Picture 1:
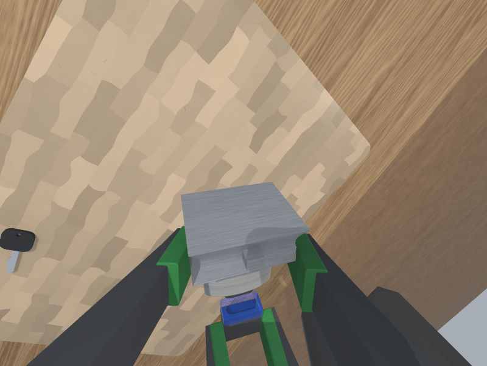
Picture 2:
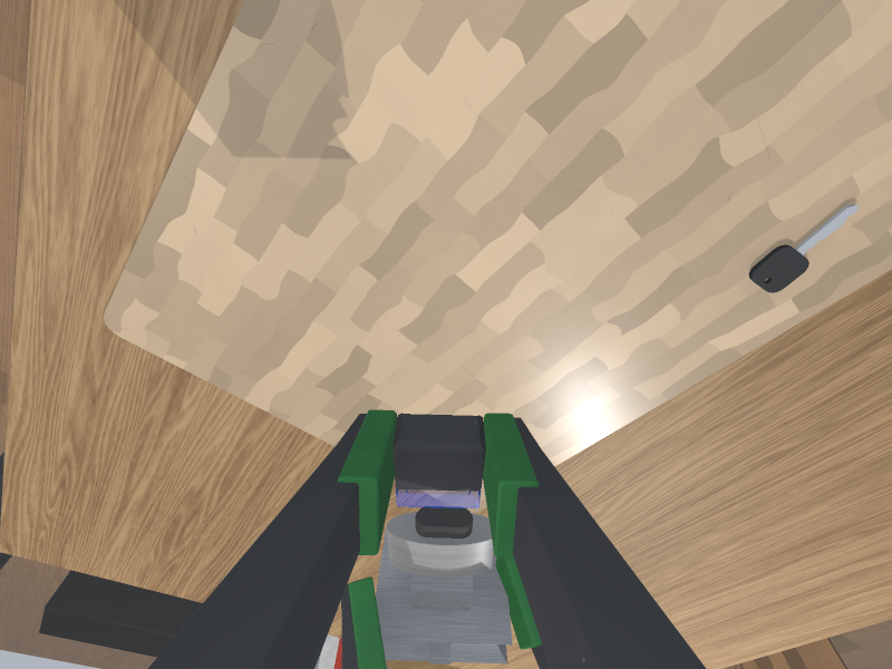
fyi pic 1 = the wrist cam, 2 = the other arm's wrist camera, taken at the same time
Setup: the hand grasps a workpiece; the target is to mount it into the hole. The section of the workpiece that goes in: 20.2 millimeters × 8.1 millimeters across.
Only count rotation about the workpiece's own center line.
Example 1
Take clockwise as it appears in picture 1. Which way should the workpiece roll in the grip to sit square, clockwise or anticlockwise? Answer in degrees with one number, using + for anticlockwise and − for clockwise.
-19

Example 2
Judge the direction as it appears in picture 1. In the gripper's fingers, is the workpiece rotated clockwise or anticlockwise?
Anticlockwise

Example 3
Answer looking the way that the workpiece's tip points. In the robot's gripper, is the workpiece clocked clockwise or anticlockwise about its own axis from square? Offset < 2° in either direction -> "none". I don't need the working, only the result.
Anticlockwise

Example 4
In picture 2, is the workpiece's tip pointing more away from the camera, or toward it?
Toward

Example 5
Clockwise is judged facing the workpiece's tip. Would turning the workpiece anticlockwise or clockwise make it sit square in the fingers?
Anticlockwise
